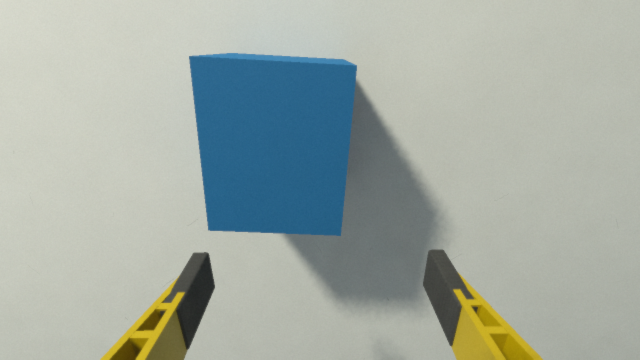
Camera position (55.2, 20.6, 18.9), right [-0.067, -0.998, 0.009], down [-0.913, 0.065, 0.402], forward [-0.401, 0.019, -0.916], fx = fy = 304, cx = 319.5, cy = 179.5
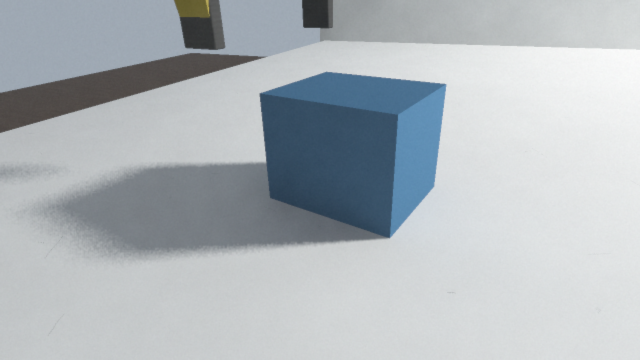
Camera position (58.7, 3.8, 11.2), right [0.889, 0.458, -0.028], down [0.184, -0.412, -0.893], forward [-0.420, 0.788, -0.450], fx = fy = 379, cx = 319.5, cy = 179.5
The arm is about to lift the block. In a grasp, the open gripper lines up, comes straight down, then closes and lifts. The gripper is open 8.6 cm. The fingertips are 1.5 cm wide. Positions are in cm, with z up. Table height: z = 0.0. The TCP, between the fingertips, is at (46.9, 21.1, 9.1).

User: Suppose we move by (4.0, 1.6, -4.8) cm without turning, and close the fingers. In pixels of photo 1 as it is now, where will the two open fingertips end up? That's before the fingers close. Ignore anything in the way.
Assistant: (193, 142) and (366, 141)

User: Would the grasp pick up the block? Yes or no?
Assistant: Yes

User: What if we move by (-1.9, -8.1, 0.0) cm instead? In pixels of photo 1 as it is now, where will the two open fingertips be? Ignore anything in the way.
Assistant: (412, 293) and (613, 291)

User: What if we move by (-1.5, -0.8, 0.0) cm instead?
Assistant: (238, 297) and (441, 294)

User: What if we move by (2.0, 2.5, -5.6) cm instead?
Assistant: (191, 175) and (348, 173)
